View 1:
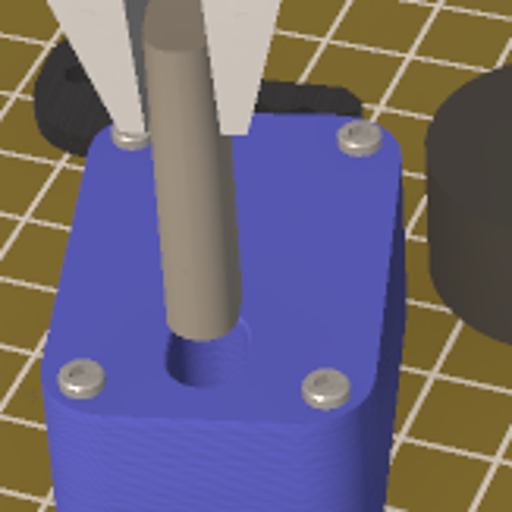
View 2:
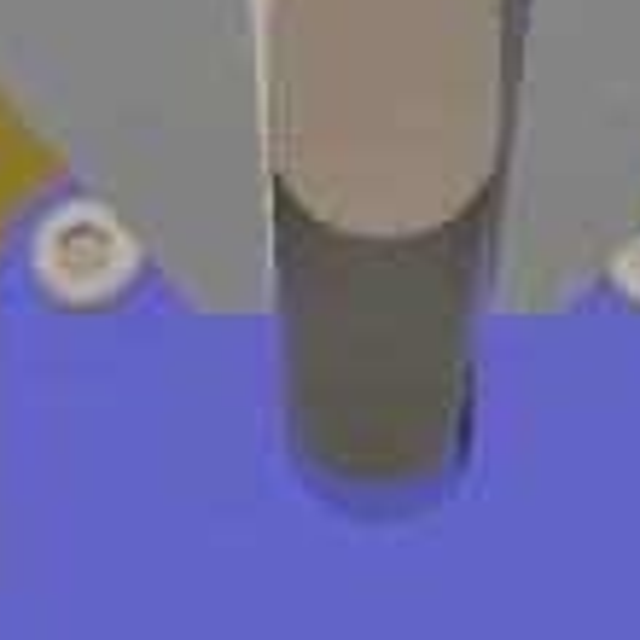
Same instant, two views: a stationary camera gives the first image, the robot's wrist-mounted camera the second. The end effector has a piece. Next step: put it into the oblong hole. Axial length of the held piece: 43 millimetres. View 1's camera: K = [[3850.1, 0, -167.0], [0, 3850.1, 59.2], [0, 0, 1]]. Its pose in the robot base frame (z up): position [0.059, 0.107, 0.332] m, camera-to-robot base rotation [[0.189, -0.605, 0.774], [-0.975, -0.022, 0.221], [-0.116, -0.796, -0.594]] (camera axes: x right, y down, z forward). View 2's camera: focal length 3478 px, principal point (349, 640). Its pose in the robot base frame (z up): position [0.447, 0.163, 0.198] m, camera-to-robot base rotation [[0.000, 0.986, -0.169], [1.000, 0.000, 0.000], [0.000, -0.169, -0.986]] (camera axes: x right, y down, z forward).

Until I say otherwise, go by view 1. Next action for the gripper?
It's lined up and straight, so slide it straight in.
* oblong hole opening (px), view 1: (207, 348)
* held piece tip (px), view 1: (204, 305)
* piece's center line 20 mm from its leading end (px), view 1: (194, 174)
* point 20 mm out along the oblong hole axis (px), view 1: (197, 220)
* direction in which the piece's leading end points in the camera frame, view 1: [0.12, 0.80, 0.59]
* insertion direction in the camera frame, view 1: [0.12, 0.80, 0.59]
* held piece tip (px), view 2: (375, 357)
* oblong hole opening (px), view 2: (375, 395)
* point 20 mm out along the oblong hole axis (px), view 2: (379, 290)
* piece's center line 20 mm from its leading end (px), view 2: (378, 242)
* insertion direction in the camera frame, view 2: [0.00, 0.17, 0.99]
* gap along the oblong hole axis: 7 mm
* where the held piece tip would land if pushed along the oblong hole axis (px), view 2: (374, 391)
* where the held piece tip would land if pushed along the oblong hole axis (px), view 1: (208, 349)
